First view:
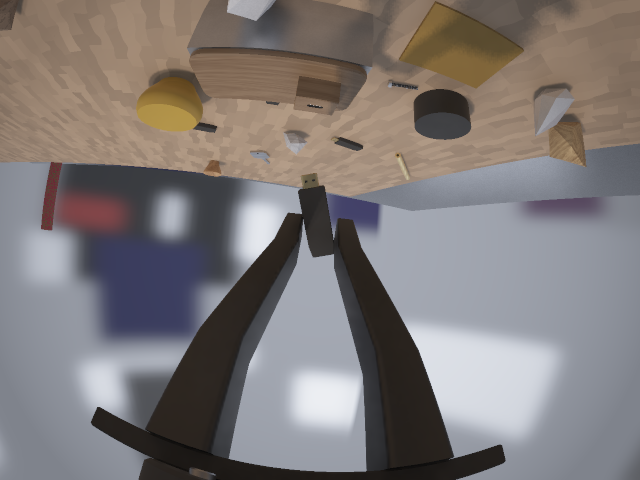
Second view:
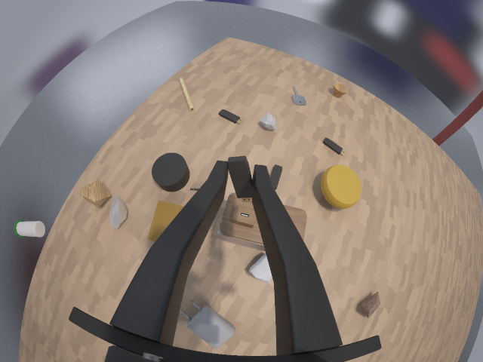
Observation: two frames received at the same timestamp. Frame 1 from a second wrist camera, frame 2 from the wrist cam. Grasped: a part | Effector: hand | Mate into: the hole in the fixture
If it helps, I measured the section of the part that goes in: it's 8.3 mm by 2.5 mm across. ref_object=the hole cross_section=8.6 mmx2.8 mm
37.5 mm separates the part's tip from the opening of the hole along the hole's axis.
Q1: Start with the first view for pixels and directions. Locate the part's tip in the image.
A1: (308, 174)
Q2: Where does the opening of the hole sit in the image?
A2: (315, 106)
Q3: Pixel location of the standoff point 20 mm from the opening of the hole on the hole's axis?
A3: (310, 140)
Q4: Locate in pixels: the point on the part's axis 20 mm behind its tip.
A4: (315, 212)
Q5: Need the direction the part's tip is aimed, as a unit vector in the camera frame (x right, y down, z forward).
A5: [-0.17, -0.93, -0.33]
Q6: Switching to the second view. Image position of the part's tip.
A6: (247, 200)
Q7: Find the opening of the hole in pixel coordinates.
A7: (244, 215)
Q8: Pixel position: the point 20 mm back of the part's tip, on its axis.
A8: (243, 183)
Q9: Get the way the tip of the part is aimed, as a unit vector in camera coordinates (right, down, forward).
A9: [0.19, 0.70, 0.69]
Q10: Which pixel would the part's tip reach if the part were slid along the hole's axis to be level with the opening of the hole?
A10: (244, 214)
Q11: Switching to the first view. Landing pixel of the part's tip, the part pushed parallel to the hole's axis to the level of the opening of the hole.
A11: (316, 106)
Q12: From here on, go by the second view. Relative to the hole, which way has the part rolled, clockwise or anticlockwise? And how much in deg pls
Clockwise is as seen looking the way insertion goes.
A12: Unclear from this view: probably between 10.0 deg clockwise and 20.0 deg anticlockwise. I'd look again from closer, or from another side.
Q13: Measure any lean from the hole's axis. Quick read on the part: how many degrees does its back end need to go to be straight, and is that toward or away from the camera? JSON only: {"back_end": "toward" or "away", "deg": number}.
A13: {"back_end": "toward", "deg": 14.1}
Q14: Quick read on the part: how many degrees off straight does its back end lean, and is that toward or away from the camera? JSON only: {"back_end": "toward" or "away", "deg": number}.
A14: {"back_end": "away", "deg": 14.1}
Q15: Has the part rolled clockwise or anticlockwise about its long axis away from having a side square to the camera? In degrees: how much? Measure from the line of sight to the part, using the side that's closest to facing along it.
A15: Can't tell exactly from this view: somewhere between 39.0 deg clockwise and 9.0 deg clockwise. I'd look again from closer, or from another side.
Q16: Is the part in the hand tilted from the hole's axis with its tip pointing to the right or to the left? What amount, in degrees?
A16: right, 18.2 deg
